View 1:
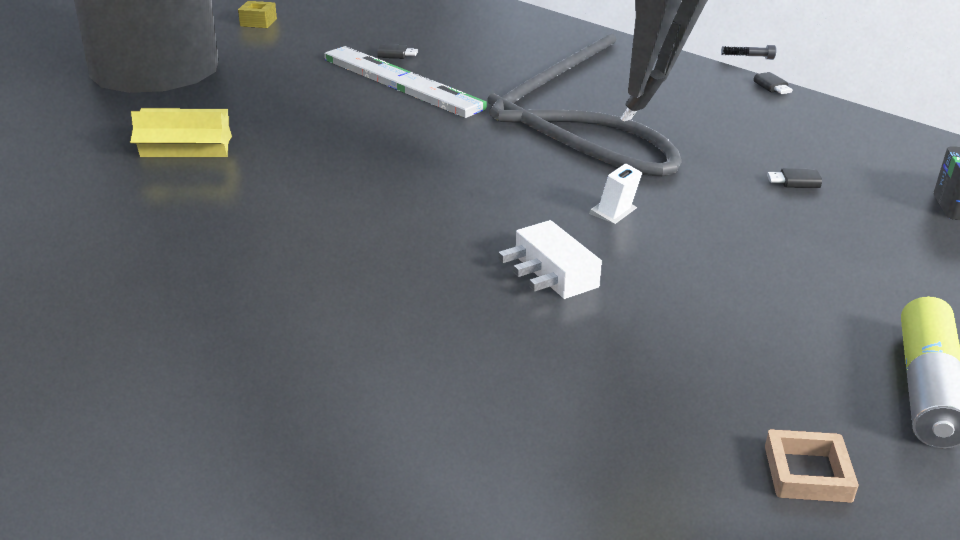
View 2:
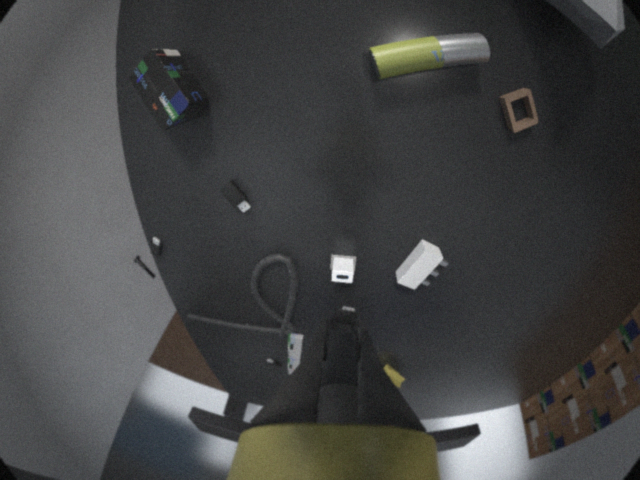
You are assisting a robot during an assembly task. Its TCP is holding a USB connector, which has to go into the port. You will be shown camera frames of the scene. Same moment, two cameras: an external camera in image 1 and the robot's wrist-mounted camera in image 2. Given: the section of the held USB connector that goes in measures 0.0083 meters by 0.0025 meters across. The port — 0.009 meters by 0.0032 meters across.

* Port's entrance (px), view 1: [625, 173]
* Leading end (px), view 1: [625, 118]
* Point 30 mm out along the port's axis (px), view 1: [643, 117]
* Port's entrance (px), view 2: [342, 277]
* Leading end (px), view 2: [348, 308]
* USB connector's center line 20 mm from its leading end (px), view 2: [341, 323]
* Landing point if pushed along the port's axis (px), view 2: [349, 283]
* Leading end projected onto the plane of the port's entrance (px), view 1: [609, 172]
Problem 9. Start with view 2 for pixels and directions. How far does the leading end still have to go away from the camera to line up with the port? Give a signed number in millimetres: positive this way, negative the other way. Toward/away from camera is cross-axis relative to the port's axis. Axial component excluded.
-5.9
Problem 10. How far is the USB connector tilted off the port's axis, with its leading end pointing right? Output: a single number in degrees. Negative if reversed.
11
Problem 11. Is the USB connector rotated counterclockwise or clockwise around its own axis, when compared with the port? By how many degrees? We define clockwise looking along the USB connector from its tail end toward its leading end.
0°
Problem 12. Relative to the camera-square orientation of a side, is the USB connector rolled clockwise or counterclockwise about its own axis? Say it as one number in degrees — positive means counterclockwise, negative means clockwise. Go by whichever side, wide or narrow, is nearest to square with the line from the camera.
14
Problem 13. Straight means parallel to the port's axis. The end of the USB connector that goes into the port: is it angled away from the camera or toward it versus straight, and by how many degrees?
Away from the camera, 14°
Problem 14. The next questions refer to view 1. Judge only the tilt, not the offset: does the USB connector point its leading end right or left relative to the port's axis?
Left
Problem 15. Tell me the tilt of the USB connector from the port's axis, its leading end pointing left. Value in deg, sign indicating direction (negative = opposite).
17
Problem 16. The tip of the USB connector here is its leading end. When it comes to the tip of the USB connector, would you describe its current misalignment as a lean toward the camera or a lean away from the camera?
Toward
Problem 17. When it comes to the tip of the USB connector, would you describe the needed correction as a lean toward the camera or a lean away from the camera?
Away
